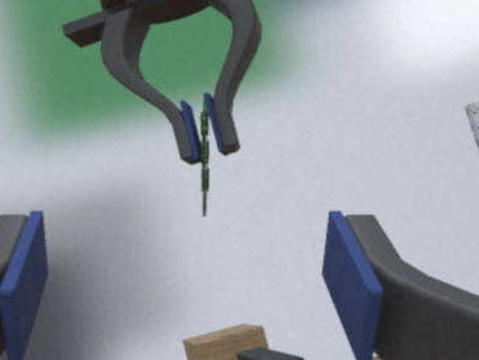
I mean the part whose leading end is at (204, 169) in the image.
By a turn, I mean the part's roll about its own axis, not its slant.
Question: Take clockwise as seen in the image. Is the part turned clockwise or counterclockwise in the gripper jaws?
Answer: Clockwise
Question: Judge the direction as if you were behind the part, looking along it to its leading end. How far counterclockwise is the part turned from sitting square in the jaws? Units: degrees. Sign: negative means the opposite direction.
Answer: +18
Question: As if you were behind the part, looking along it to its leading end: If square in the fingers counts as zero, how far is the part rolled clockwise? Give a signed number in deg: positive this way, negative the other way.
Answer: -18
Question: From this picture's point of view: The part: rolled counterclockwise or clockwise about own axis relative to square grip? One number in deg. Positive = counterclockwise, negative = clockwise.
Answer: -18
